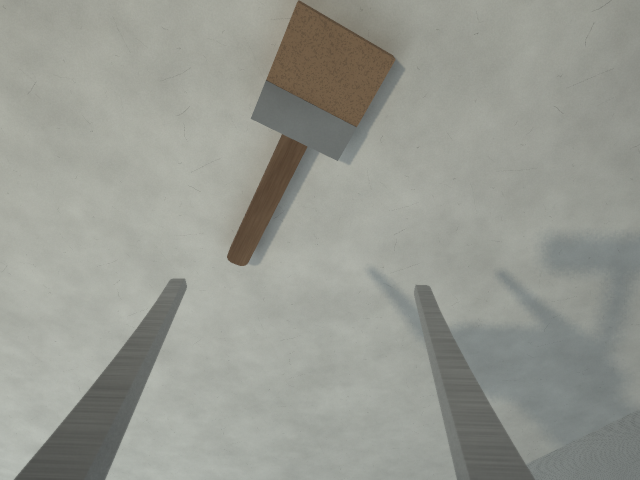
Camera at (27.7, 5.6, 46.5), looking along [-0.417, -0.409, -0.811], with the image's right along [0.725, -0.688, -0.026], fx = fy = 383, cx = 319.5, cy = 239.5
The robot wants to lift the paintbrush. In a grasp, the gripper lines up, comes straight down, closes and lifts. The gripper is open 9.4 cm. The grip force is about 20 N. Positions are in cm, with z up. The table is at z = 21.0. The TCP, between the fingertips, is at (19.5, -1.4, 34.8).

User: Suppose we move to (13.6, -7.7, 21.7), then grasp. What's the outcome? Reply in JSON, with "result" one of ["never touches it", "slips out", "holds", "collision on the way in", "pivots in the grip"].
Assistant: {"result": "collision on the way in"}

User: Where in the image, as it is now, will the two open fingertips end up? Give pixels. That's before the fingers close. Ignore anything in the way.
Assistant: (257, 252) and (372, 255)
